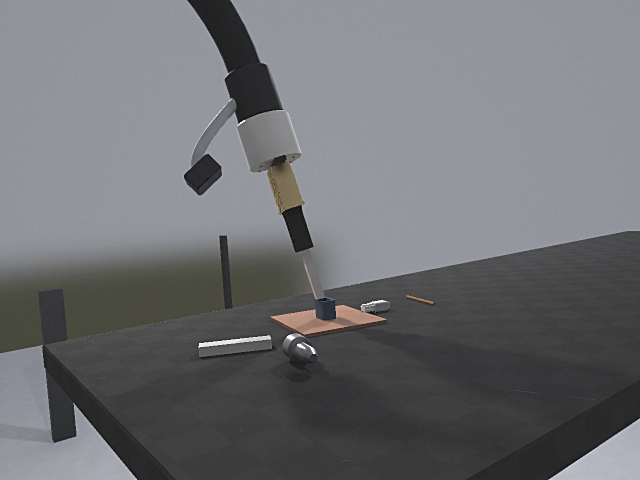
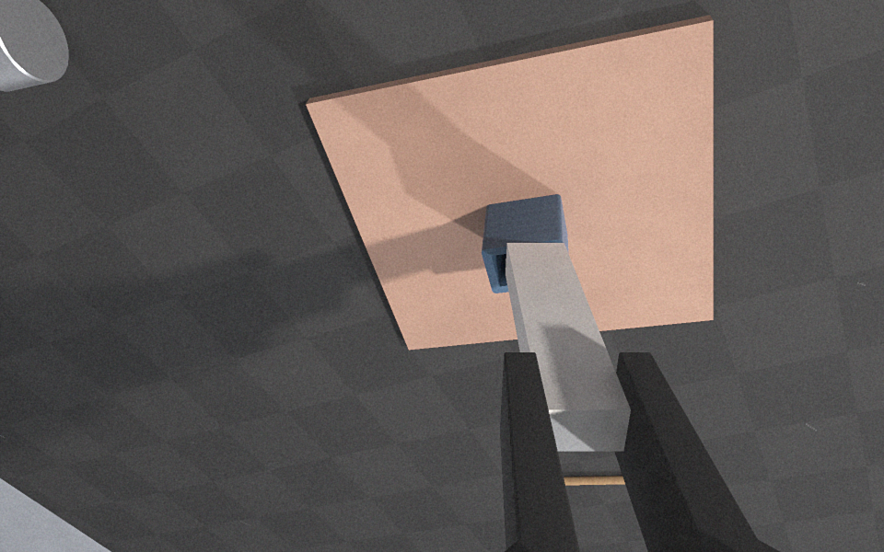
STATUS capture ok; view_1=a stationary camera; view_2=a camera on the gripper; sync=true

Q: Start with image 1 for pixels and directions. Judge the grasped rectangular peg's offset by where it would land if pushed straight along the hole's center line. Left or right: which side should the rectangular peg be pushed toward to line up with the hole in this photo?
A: right
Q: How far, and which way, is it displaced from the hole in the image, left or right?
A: 5.8 mm left
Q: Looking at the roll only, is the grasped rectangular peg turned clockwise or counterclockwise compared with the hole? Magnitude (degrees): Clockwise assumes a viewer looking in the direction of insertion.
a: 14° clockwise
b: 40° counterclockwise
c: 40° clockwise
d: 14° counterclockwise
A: a
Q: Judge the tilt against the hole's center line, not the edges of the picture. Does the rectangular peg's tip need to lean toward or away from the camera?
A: It needs to lean away from the camera.
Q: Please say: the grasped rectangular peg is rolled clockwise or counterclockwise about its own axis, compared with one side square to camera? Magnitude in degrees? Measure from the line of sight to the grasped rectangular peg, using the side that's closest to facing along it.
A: Can't tell exactly from this view: somewhere between 18° clockwise and 18° counterclockwise. I'd look again from closer, or from another side.
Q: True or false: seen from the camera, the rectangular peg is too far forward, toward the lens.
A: False
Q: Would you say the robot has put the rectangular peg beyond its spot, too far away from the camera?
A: Yes
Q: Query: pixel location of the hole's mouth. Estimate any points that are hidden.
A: (324, 299)
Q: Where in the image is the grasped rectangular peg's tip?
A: (320, 297)
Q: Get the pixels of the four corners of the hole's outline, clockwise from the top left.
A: (317, 299), (325, 297), (332, 299), (323, 301)
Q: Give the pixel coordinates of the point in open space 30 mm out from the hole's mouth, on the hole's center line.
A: (323, 276)
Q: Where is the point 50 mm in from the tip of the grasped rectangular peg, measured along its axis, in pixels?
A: (307, 260)
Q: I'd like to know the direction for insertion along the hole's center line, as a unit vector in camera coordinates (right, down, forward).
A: [0.07, 1.00, 0.06]
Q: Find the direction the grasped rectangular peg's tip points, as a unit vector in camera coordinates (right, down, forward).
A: [0.31, 0.95, -0.02]
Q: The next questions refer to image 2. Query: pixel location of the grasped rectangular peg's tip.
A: (534, 258)
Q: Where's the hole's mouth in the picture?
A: (526, 267)
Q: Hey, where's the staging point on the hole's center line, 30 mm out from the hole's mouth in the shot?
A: (524, 338)
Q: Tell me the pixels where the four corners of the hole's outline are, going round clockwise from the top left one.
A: (491, 255), (554, 247), (560, 279), (499, 286)
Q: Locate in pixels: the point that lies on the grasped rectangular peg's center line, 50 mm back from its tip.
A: (561, 354)
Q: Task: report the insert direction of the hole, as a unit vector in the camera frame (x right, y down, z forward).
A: [0.11, -0.65, 0.75]
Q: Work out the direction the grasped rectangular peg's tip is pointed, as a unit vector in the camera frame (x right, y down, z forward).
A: [0.00, -0.46, 0.89]
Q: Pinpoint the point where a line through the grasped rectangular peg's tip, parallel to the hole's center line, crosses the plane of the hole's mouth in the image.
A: (534, 253)
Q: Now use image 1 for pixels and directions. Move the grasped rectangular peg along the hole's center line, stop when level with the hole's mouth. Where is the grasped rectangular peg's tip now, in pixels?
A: (320, 299)
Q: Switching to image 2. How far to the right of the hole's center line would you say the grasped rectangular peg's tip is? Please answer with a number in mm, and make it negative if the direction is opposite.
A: +2.4
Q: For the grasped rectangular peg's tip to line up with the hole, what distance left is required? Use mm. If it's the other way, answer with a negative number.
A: +2.4
